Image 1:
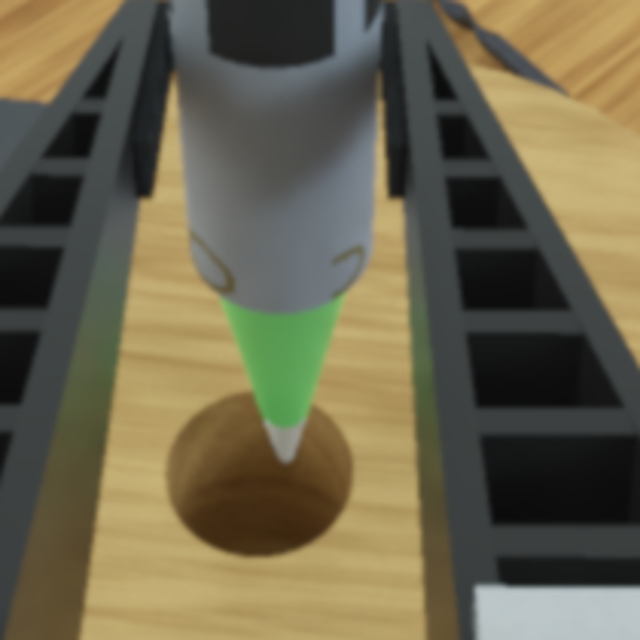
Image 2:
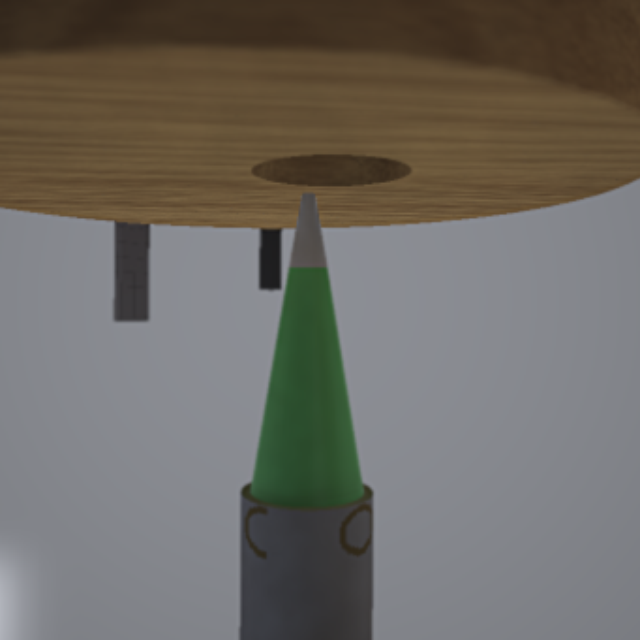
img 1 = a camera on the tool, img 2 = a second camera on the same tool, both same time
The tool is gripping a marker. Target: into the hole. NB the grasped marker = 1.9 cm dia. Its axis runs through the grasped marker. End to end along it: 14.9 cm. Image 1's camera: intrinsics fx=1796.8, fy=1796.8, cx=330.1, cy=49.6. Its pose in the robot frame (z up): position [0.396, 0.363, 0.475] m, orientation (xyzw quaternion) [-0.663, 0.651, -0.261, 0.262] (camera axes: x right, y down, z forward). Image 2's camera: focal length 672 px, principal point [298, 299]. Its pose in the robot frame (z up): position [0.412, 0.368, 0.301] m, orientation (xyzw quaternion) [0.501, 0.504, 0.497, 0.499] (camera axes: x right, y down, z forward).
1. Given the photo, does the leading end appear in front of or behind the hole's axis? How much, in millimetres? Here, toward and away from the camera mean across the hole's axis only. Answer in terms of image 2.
0.4 mm behind
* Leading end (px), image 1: [285, 454]
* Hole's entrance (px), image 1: [259, 471]
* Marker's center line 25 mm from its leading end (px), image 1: [283, 335]
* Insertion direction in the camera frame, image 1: [-0.01, 0.69, 0.73]
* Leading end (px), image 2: [308, 194]
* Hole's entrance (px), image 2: [331, 172]
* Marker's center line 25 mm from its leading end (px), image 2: [307, 368]
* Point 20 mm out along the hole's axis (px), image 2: [330, 312]
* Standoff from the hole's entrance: 3.0 mm
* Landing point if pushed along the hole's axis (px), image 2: [308, 172]
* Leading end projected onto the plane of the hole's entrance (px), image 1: [286, 467]
